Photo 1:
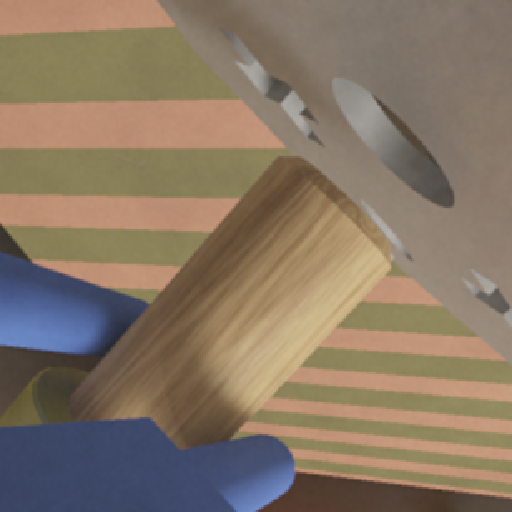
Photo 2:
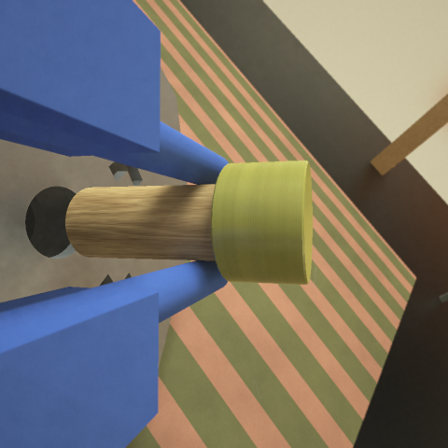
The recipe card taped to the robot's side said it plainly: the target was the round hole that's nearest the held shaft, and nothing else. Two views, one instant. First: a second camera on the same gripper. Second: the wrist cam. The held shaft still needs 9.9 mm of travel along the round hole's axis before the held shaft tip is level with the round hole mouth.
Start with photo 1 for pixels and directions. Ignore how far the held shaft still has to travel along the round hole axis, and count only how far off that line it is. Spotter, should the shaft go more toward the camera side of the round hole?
Yes

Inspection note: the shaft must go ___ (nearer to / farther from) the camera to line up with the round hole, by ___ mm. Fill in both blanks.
Nearer to, 1.2 mm

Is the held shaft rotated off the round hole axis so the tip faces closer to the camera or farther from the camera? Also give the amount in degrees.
1° closer

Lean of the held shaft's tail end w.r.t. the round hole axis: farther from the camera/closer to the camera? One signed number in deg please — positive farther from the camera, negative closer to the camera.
1

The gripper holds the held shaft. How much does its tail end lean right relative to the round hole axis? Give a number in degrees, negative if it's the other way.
1
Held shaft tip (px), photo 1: [344, 203]
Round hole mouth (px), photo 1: [392, 146]
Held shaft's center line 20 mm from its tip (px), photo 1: [251, 306]
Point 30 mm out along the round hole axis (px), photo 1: [246, 304]
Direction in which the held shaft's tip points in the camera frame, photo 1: [0.68, -0.71, -0.18]
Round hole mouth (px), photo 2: [60, 222]
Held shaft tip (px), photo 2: [88, 222]
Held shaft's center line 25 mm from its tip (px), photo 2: [159, 222]
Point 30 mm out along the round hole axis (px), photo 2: [141, 223]
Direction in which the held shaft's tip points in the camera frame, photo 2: [-0.98, 0.00, 0.20]
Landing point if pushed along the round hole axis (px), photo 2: [63, 222]
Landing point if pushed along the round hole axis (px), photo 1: [393, 150]
